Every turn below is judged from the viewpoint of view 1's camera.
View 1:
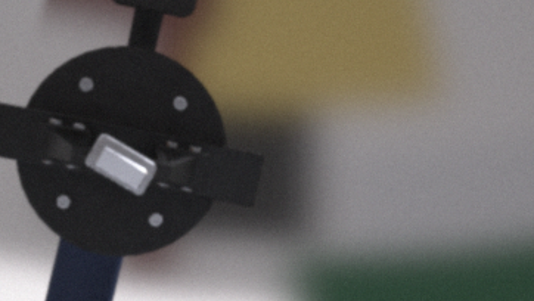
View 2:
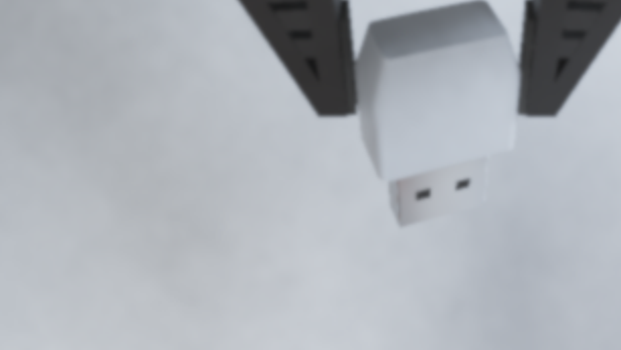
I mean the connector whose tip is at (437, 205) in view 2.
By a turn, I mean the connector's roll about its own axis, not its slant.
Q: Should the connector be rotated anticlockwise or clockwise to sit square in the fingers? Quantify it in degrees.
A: anticlockwise, 19°
